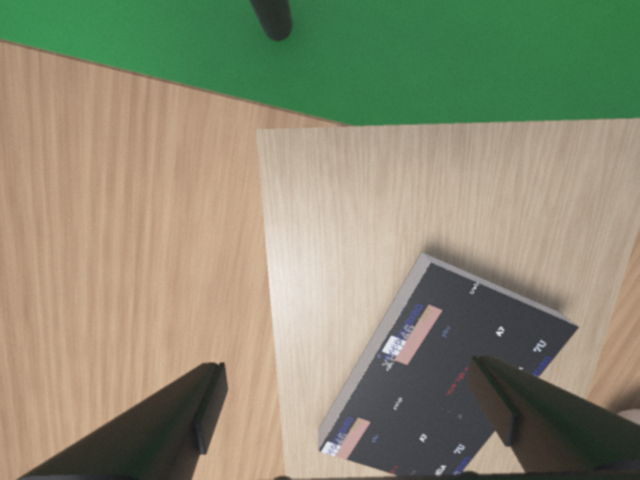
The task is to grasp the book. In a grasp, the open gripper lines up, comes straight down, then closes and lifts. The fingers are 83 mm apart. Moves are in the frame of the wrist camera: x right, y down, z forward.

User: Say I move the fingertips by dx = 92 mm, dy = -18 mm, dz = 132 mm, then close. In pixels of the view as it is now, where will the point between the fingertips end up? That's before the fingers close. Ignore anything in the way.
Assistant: (452, 276)

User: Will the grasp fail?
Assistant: Yes

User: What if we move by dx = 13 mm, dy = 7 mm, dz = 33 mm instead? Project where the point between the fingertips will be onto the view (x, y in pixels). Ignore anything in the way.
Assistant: (371, 357)

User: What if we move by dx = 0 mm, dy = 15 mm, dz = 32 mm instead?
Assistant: (341, 375)
